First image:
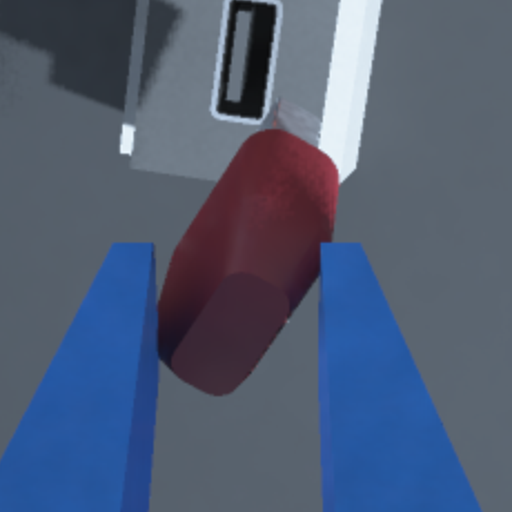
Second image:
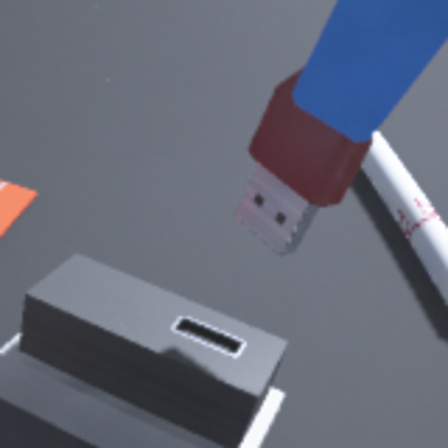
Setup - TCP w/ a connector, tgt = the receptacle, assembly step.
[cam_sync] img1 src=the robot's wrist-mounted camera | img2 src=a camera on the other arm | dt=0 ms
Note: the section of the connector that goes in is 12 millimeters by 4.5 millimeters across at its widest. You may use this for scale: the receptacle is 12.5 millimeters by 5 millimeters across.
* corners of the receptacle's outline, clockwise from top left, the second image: (183, 316), (243, 342), (235, 355), (173, 329)
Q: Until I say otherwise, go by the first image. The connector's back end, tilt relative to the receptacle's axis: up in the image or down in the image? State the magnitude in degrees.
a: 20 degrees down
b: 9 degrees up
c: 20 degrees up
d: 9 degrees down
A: d
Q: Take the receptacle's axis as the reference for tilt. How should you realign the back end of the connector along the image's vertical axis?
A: Tilt it up
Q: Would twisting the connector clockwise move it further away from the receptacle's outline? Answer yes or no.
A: Yes
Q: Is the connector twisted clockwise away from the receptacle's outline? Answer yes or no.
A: Yes
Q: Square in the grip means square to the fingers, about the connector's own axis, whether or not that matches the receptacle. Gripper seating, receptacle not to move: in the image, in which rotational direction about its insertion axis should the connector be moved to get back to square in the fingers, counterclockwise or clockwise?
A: Counterclockwise
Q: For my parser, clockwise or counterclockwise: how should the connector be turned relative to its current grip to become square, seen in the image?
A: counterclockwise
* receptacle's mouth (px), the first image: (246, 59)
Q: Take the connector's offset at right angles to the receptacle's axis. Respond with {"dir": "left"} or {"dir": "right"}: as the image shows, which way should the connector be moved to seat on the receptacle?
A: {"dir": "left"}
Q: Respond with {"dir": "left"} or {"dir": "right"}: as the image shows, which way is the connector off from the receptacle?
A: {"dir": "right"}
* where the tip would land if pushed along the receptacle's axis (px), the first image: (281, 97)
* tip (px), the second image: (263, 234)
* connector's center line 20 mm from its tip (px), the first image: (244, 265)
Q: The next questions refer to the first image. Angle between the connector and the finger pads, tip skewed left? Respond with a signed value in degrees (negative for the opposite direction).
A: -5
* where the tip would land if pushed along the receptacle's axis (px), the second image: (233, 332)
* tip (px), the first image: (267, 156)
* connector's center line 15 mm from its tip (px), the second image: (300, 161)
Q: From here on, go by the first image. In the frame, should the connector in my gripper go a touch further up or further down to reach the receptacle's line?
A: up
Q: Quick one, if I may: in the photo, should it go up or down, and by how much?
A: Up, 4.0 mm
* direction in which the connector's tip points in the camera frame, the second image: [-0.30, 0.76, 0.58]
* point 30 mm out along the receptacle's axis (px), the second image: (251, 190)
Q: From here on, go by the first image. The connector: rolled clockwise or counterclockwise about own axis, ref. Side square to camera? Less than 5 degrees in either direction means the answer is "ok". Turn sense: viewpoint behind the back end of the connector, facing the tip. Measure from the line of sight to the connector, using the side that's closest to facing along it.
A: clockwise
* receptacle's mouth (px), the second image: (208, 335)
